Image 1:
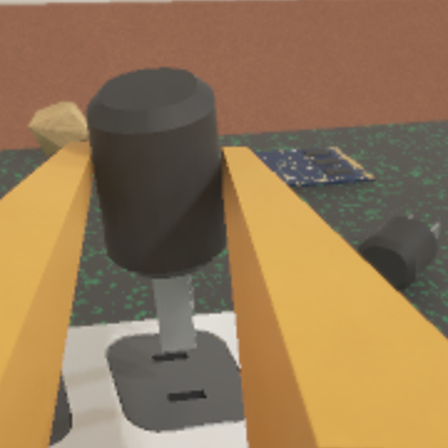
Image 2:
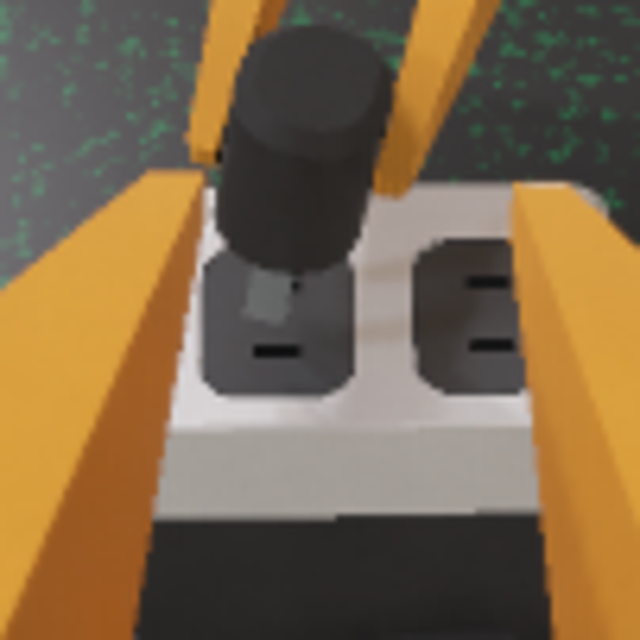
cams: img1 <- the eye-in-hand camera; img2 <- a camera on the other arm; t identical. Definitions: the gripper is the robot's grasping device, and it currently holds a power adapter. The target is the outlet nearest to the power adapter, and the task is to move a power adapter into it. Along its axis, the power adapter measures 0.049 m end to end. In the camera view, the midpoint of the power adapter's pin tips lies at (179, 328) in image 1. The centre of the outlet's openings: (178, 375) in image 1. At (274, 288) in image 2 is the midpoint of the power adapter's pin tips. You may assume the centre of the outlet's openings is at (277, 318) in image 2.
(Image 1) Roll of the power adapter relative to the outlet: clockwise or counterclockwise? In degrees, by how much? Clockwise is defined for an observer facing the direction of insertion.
Clockwise, 14°
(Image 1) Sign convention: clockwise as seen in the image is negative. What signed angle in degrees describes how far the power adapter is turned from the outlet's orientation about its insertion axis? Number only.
-14
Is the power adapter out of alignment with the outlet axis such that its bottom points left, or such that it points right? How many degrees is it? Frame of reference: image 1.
Right, 9°
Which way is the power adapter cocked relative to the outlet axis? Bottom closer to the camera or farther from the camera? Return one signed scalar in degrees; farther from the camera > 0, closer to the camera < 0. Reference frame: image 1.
3
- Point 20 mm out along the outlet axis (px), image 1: (183, 284)
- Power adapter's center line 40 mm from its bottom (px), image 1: (154, 137)
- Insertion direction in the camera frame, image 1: [-0.04, 0.95, 0.31]
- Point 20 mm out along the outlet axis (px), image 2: (271, 243)
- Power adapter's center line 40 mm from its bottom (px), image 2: (308, 120)
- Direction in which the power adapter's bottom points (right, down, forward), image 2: [-0.16, 0.68, 0.72]
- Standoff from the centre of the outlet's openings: 10 mm
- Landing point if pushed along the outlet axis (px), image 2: (277, 323)
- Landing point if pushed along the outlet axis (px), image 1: (176, 372)
